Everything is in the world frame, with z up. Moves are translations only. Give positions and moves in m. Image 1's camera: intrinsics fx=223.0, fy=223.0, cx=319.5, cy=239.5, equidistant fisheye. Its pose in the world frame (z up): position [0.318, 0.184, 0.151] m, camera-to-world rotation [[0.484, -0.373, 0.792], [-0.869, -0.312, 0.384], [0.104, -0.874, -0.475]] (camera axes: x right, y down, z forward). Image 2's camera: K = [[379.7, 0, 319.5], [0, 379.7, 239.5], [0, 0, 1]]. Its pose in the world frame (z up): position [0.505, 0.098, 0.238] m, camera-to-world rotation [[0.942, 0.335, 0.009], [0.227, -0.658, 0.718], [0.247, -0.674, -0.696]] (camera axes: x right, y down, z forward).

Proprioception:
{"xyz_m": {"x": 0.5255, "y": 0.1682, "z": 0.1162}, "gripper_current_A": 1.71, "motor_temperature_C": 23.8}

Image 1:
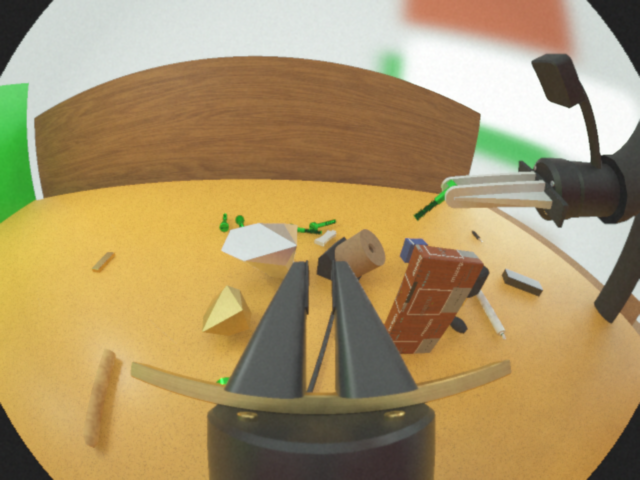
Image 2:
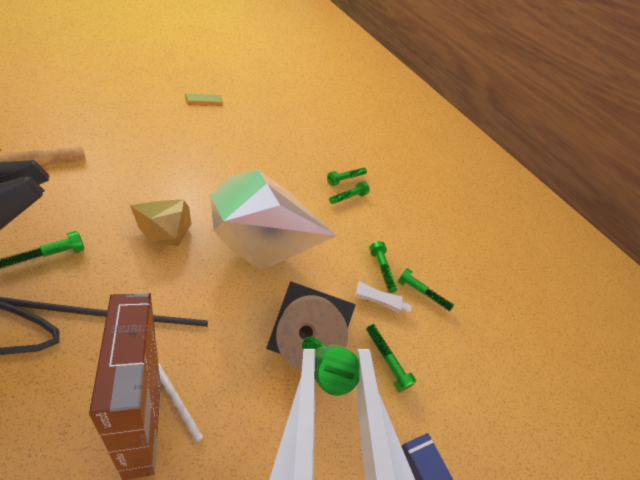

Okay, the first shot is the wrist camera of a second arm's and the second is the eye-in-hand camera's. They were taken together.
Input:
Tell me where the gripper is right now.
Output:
{"x": 0.5255, "y": 0.1682, "z": 0.1162}
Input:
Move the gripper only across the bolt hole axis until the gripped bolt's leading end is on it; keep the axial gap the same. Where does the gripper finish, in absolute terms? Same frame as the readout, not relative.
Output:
{"x": 0.5251, "y": 0.1653, "z": 0.1137}
